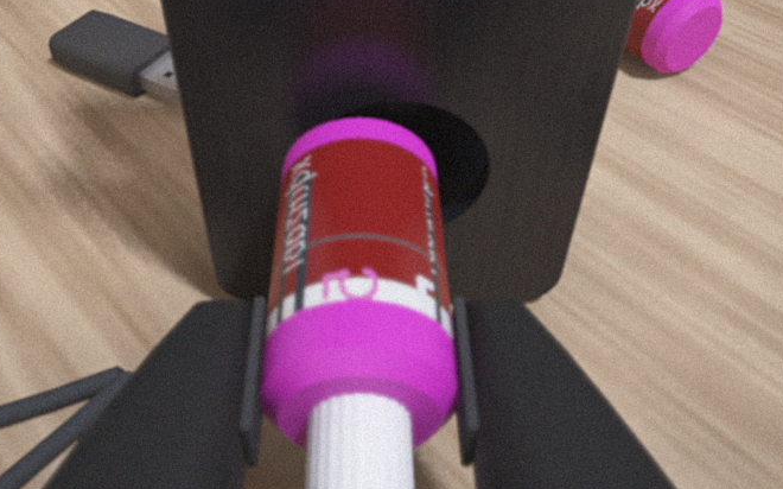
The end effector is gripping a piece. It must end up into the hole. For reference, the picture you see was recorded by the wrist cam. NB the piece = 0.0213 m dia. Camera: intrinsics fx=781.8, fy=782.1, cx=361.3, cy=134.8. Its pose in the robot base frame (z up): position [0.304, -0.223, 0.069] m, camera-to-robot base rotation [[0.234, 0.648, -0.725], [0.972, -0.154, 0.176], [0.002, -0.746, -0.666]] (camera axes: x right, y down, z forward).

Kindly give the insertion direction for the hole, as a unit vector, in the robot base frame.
[-0.97, 0.23, 0.00]
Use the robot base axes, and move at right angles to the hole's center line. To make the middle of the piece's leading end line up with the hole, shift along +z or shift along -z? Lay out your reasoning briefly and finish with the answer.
Move right ≈ 5.4 mm, along [0.23, 0.97, 0.04]
Move farther from the camera ≈ 5.8 mm, along [0.01, 0.04, -1.00]
z: 5.4 × 0.04 + 5.8 × -1.0 = -5.6 mm
Answer: -z
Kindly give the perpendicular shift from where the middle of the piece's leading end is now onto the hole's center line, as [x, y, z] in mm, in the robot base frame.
[1.3, 5.4, -5.6]
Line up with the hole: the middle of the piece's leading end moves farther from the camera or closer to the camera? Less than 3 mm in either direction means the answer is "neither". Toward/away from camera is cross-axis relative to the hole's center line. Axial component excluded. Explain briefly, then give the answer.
Leading end at (359, 166), hole at (396, 173)
Gap along the axis ≈ 4.3 mm
Pushed straight in, it lands at (359, 145)
Its miss has a component of 28.5 px closer to the camera
Scale that way ≈ 4.89 px/mm
Offset = 28.5 / 4.89 = 5.8 mm
Answer: Farther
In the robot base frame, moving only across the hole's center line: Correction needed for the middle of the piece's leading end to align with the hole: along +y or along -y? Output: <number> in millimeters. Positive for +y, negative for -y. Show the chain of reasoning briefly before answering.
Move right ≈ 5.4 mm, along [0.23, 0.97, 0.04]
Move farther from the camera ≈ 5.8 mm, along [0.01, 0.04, -1.00]
y: 5.4 × 0.97 + 5.8 × 0.04 = 5.5 mm
Answer: 5.5
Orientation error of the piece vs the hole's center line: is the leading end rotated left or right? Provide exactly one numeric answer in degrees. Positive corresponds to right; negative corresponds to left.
0
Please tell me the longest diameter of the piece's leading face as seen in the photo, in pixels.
121 px
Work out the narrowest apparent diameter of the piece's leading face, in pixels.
87 px
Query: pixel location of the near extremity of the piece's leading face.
(356, 120)
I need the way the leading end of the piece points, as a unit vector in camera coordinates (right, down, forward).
[0.00, -0.67, 0.75]
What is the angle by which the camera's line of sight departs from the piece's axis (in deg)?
44 degrees
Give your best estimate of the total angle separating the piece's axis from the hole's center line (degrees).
0 degrees
